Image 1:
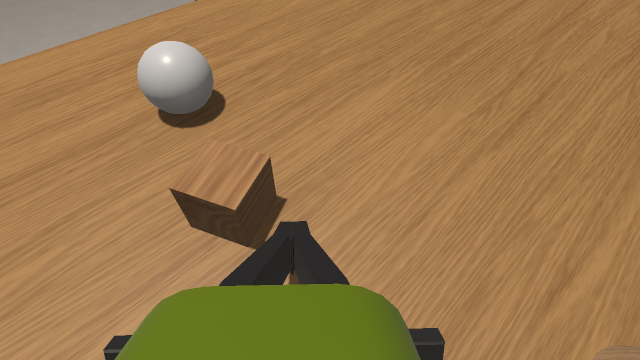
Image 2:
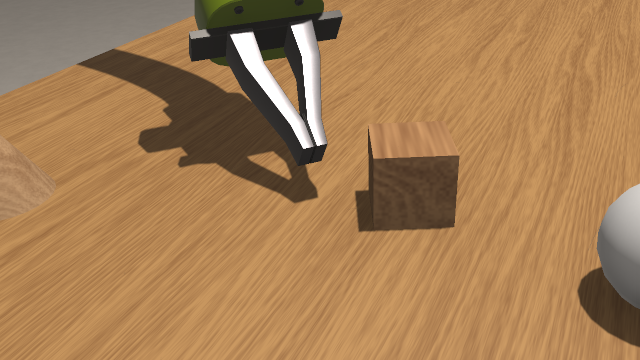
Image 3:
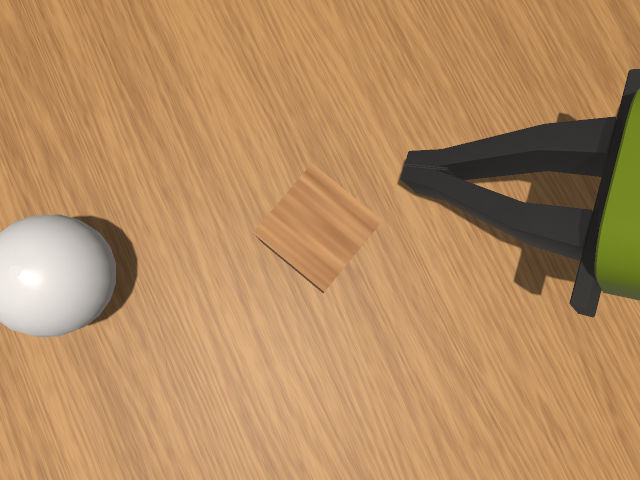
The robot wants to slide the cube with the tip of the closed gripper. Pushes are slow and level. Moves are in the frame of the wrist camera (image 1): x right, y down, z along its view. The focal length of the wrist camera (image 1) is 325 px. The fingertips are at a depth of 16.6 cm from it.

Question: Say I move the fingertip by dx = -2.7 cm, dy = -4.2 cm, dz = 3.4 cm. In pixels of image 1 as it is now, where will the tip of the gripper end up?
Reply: (254, 159)

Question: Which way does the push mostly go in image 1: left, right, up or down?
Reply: up

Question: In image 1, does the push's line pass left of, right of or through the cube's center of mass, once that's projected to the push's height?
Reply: Right of it

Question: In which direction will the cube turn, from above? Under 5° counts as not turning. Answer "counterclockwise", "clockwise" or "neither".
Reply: counterclockwise
